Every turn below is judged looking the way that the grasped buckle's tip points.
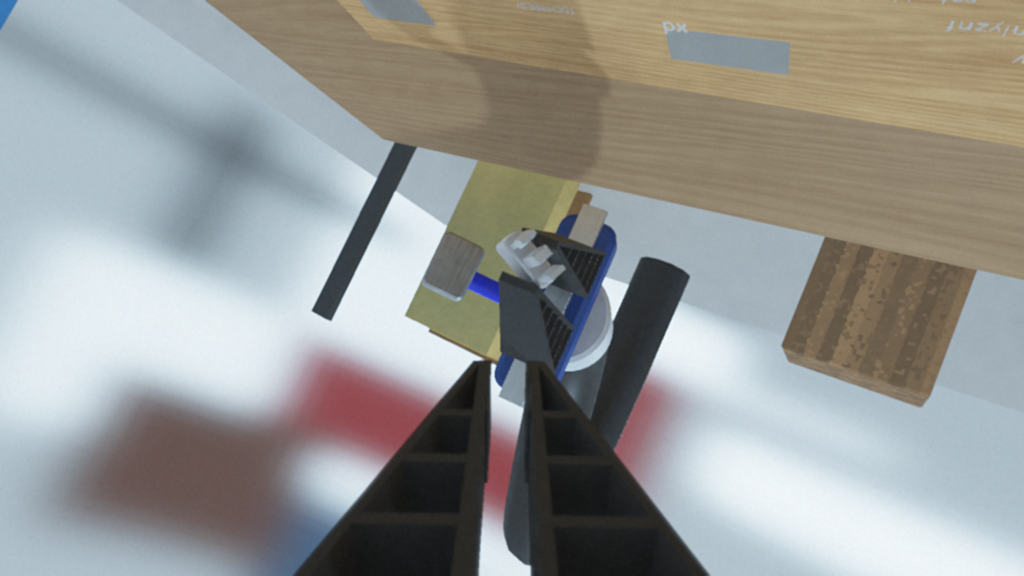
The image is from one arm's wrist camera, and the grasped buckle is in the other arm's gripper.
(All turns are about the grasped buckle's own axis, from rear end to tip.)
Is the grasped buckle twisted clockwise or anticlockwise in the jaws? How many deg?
anticlockwise, 25°
